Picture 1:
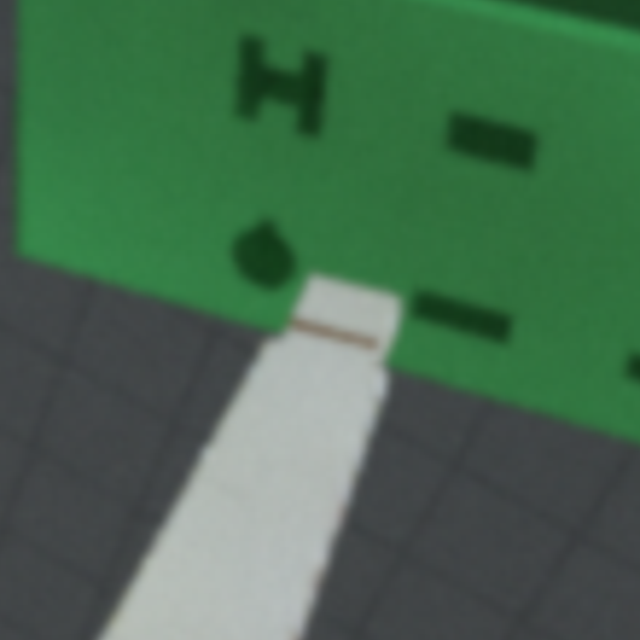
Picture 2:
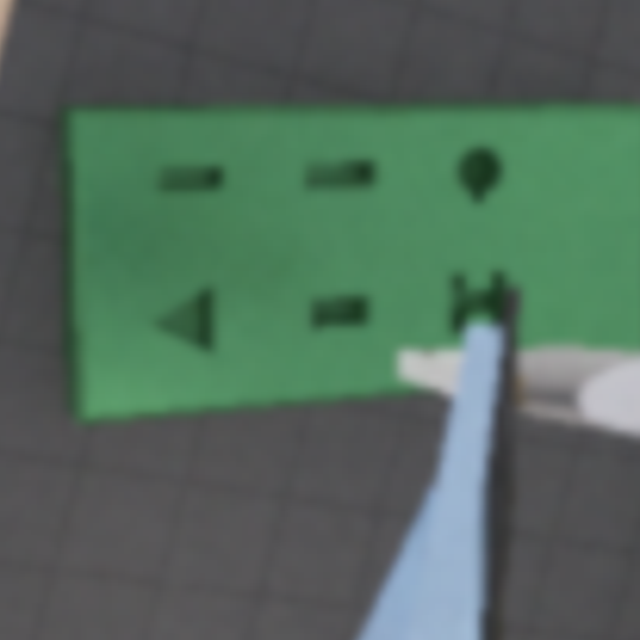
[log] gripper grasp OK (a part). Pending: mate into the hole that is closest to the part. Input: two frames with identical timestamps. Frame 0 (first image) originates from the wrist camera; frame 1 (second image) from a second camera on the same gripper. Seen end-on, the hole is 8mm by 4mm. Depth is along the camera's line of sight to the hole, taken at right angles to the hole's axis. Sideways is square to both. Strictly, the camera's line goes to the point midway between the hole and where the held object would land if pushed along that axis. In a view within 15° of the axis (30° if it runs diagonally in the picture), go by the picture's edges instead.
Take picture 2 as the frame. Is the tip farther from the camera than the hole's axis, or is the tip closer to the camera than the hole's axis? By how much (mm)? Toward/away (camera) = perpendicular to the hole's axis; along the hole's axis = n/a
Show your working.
Picture 2: tip at (429, 363), hole at (341, 311)
Picture 1: tip at (354, 300), hole at (491, 141)
Let g be the gap along the axis, d the offset away from picture 2's camera, and s the offset downward in picture 2
s ≈ 0.5 mm
In picture 2 it looks 11.8 mm out along the axis: 0.35 g + 0.94 d = 11.8
In picture 1 it looks 15.4 mm out along the axis: 0.54 g - 0.12 d - 0.83 s = 15.4
Solving: g = 29.6 mm, d = 1.5 mm
So: Farther, 1.5 mm
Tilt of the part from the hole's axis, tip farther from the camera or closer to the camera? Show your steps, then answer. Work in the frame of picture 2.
Tip at (429, 363)
50 mm back along its center line: (581, 383)
If it were straight, that would be at (629, 472)
The difference has a component of 79.1 px closer to the camera
At about 9.77 px/mm, that's 79.1 / 9.77 = 8.1 mm
Its back end leans asin(8.1 / 50) = 9° that way, so its tip points farther from the camera
So: Farther
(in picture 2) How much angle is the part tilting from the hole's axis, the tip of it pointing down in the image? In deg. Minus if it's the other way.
6
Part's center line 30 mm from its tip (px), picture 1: (228, 585)
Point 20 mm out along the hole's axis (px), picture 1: (409, 256)
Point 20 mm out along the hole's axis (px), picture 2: (392, 338)
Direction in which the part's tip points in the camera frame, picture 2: [-0.35, 0.06, 0.94]
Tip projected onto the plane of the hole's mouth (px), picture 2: (349, 320)
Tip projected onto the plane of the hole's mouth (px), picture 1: (480, 125)
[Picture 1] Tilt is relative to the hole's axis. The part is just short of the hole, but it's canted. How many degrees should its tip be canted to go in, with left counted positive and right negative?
-8°
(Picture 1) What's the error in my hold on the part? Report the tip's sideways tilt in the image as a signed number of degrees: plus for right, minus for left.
-8°
